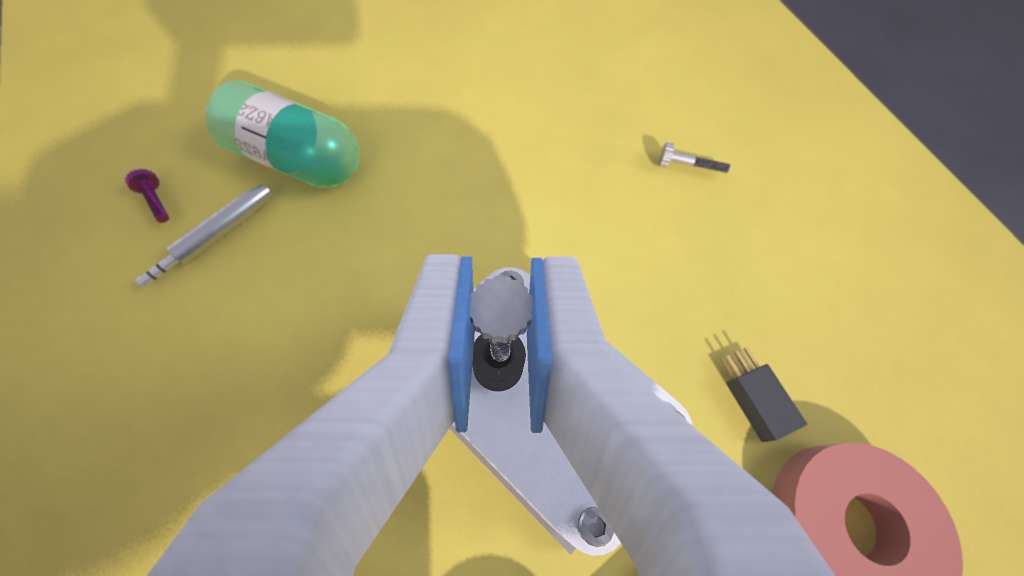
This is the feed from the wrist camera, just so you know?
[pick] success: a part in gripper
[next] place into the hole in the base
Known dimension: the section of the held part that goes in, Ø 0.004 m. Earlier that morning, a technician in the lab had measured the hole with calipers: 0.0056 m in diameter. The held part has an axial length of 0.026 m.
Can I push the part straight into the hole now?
Yes. It's lined up and straight, so push it straight in.
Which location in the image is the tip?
[500, 352]
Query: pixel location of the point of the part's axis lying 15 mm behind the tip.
[500, 328]
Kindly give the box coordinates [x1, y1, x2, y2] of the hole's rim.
[484, 340, 512, 367]
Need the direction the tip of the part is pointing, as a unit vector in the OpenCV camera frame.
[-0.02, 0.40, 0.92]
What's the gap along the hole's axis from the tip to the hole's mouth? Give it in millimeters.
Can't tell exactly from nearly end-on: probably 0 to 3 mm. A look from the side would settle it.
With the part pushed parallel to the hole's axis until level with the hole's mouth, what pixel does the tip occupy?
[500, 353]
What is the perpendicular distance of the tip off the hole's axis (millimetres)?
0.4
